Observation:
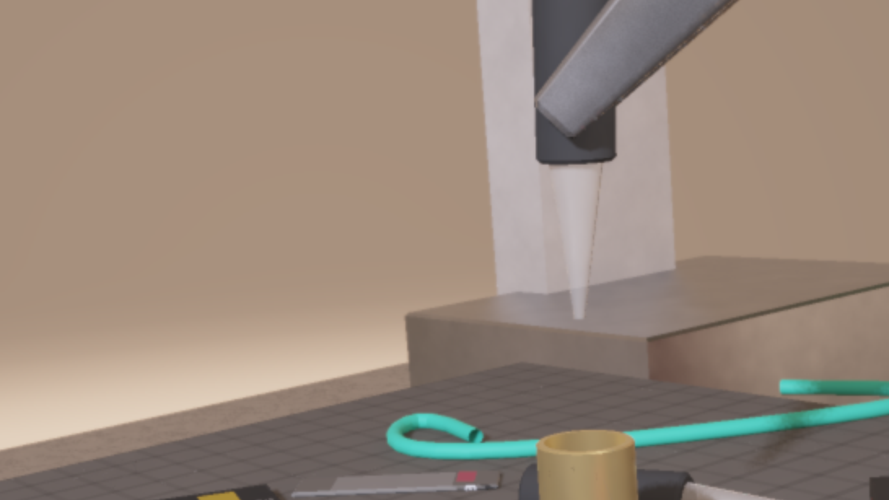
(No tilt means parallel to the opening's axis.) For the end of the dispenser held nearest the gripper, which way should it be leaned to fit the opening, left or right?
left
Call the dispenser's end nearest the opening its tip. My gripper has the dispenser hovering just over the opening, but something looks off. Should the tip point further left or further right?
Further right.
